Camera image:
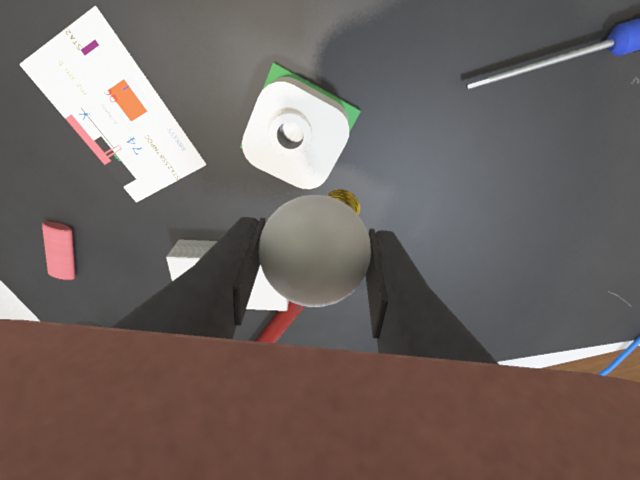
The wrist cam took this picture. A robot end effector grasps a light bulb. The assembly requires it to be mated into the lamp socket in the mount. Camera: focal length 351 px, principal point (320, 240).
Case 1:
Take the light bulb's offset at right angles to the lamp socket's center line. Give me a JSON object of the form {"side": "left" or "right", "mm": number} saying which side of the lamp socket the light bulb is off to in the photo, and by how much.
{"side": "right", "mm": 24.1}
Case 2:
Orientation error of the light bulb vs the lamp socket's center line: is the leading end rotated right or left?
Right
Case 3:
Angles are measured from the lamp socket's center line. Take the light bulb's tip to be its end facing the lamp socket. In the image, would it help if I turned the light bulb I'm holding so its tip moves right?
No
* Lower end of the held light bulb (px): (341, 206)
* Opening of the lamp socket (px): (290, 135)
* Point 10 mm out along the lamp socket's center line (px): (287, 141)
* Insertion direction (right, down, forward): [0.04, -0.52, 0.85]
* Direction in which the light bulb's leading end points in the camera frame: [0.29, -0.48, 0.83]
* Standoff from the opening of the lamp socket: 68.3 mm
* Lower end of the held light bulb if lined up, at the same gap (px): (265, 195)
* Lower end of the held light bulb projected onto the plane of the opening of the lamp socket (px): (340, 143)
